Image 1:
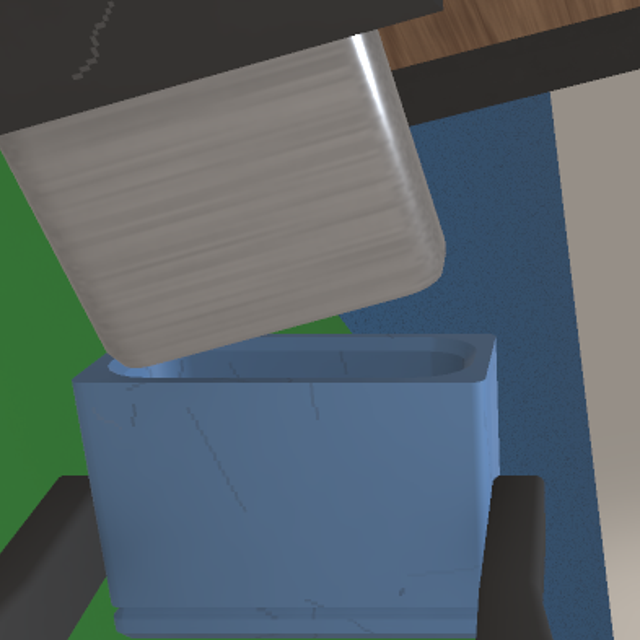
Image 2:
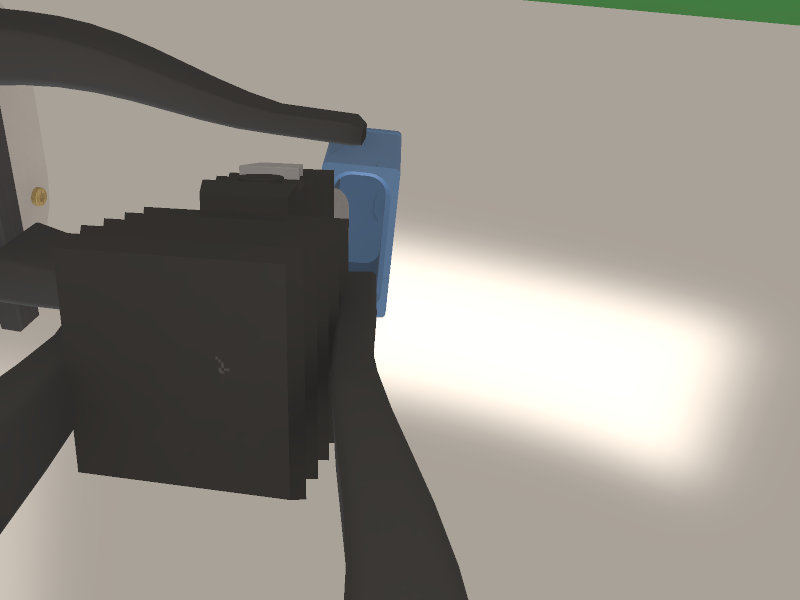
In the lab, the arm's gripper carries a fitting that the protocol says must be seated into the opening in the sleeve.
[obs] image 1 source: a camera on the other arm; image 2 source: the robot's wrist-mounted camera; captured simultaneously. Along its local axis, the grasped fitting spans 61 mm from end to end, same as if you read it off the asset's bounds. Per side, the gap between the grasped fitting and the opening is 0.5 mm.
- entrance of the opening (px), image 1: (296, 356)
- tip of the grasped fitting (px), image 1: (283, 307)
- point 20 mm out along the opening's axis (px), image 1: (272, 110)
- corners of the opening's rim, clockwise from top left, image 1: (107, 373), (149, 340), (468, 340), (457, 373)
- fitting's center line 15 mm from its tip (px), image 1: (206, 123)
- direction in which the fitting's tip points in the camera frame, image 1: [0.23, 0.80, 0.56]
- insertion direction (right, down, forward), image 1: [0.00, 0.92, 0.39]
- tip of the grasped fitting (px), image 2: (326, 257)
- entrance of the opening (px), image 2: (355, 244)
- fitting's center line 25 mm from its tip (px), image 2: (283, 291)
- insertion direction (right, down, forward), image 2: [0.02, -0.52, 0.86]
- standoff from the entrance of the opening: 5 mm
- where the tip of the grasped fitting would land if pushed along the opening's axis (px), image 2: (329, 245)
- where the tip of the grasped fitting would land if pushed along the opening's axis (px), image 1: (290, 374)
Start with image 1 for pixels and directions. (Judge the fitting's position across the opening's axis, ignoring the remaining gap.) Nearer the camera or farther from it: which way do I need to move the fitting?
Farther from it.
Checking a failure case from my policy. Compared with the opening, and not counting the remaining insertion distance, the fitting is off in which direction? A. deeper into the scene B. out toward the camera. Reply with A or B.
B
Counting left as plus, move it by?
-1 mm
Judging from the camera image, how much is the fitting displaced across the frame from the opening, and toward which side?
1 mm toward the left
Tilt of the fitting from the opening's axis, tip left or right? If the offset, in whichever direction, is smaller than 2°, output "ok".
right
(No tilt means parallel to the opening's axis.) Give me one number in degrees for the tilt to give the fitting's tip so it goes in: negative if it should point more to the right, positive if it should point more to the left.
+16°
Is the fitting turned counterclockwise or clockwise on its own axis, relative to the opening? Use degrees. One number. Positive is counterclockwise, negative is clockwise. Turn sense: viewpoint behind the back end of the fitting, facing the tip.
6
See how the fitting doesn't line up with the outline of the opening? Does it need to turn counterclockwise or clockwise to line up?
clockwise
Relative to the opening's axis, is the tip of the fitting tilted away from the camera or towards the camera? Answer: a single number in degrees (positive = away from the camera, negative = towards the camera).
8
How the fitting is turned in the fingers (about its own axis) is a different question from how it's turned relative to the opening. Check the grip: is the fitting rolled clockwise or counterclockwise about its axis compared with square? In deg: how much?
1° clockwise
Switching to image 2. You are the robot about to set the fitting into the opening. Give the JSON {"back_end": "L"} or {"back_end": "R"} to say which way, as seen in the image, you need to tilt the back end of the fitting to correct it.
{"back_end": "R"}
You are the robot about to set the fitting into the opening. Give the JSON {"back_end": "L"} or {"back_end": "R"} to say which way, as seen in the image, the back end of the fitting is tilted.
{"back_end": "L"}
